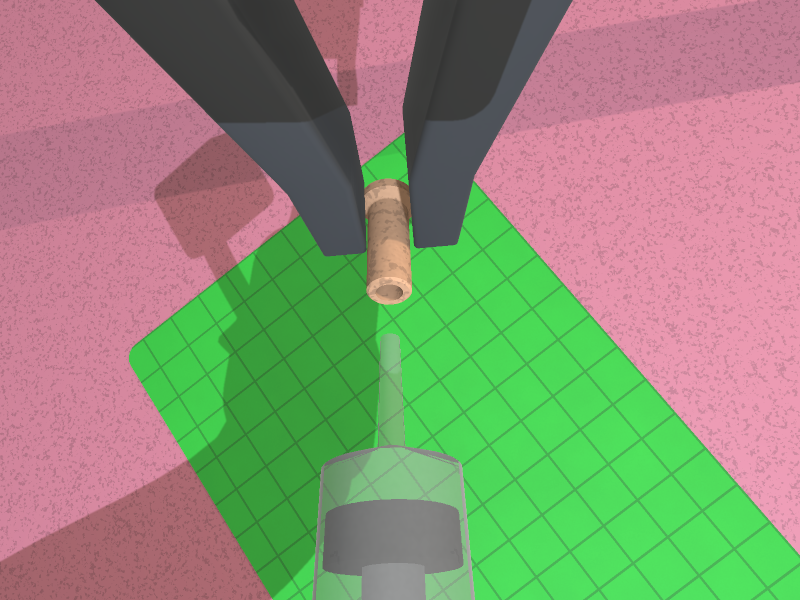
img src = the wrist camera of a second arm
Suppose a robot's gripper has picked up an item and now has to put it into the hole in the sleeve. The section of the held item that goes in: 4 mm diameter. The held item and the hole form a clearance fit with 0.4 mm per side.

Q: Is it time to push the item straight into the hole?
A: Yes. It's lined up and straight, so slide it straight in.
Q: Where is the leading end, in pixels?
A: [390, 338]
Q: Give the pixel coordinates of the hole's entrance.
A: [389, 292]
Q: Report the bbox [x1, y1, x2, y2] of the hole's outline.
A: [375, 284, 402, 300]
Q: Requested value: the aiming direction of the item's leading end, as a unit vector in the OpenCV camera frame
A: [-0.02, -0.81, 0.58]
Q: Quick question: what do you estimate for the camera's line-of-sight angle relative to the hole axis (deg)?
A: 54 deg
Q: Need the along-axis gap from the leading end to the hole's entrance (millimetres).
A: 9.2 mm
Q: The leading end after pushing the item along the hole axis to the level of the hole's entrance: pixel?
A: [389, 292]
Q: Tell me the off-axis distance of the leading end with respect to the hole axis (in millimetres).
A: 0.0 mm
